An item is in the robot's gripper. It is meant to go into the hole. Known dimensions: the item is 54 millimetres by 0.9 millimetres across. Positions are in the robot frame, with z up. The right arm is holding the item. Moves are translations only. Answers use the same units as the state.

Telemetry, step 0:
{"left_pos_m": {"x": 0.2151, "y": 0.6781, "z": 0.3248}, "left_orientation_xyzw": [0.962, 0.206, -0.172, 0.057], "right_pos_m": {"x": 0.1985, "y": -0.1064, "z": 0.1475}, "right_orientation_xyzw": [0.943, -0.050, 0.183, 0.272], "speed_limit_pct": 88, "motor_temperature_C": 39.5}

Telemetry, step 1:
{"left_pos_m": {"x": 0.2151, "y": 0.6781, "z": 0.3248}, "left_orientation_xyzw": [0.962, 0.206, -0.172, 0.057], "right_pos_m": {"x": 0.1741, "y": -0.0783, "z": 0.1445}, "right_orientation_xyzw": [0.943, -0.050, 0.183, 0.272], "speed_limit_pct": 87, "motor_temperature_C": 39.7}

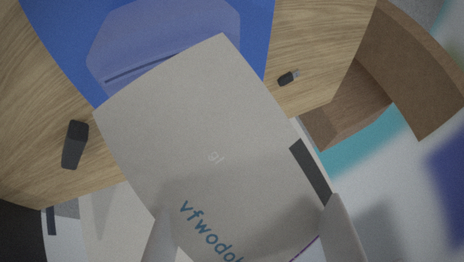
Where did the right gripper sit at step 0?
{"x": 0.1985, "y": -0.1064, "z": 0.1475}
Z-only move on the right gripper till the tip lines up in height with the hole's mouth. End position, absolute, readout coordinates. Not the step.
{"x": 0.1741, "y": -0.0783, "z": 0.1290}
